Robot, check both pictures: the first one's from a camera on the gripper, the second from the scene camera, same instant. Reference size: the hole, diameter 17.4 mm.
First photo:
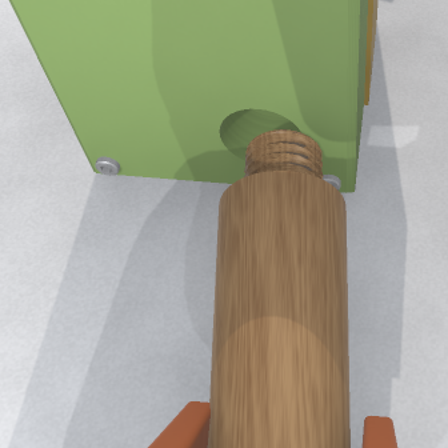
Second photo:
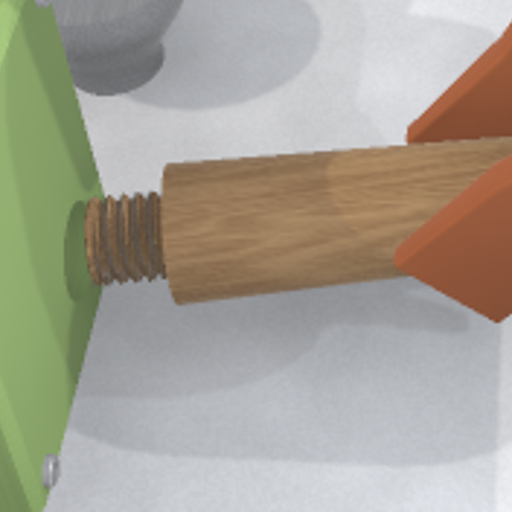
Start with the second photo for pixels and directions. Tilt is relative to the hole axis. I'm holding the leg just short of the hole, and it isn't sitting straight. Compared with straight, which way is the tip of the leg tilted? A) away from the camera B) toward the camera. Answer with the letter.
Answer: B
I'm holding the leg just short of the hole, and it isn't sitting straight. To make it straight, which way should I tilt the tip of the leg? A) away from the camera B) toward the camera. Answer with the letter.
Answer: A
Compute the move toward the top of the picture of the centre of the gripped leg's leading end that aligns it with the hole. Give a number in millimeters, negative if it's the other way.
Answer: -1.6
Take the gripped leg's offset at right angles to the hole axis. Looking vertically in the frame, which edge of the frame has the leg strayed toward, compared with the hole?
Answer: The top edge
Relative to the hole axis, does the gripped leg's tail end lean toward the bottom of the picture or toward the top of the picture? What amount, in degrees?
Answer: 5.4° up
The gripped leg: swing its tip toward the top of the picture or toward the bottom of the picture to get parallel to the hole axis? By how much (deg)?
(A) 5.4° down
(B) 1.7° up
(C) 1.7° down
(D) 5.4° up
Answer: D
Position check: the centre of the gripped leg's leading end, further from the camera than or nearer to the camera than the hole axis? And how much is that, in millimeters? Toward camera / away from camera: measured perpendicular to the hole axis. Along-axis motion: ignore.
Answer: 4.9 mm further
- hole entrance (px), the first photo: x=262, y=139
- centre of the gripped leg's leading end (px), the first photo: x=284, y=153
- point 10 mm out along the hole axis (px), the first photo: x=254, y=177
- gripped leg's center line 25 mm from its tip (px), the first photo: x=282, y=257
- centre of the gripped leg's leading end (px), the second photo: x=93, y=241
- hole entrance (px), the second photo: x=78, y=251
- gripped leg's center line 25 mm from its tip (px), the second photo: x=233, y=227
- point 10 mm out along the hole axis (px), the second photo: x=134, y=250
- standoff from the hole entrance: 1.1 mm
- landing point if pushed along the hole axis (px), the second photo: x=87, y=241
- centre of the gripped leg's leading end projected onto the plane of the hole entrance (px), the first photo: x=284, y=149
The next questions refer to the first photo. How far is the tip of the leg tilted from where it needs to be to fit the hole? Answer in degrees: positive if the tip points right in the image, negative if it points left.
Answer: -7.3°
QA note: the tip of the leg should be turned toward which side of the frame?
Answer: Right
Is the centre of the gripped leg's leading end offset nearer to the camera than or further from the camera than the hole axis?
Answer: further
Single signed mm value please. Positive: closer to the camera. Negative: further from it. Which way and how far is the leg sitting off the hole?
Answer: -1.7
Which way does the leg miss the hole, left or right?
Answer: right
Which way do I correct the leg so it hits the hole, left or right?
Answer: left
